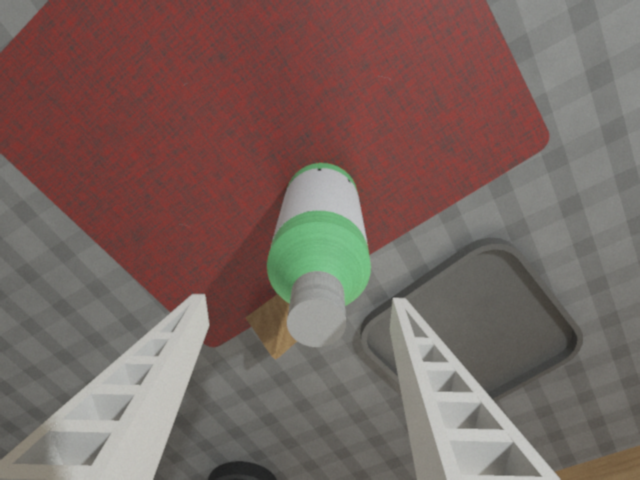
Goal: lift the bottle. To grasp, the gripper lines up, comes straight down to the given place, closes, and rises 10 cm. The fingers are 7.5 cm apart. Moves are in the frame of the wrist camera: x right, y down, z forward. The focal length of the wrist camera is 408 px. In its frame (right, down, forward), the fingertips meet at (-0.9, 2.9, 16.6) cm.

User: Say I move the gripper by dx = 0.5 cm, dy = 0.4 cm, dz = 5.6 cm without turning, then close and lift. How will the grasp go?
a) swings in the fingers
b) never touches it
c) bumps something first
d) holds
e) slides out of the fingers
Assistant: d

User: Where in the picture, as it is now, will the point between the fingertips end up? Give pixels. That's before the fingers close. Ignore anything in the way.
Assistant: (313, 300)

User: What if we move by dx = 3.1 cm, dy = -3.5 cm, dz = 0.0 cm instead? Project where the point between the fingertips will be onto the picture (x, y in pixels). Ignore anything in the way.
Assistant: (374, 225)

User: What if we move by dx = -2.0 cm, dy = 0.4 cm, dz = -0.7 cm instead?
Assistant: (247, 325)

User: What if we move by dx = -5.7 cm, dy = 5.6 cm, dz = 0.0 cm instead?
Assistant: (159, 450)

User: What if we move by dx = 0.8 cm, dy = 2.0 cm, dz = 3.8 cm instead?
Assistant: (319, 338)

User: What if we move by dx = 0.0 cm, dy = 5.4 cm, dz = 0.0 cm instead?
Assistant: (298, 444)
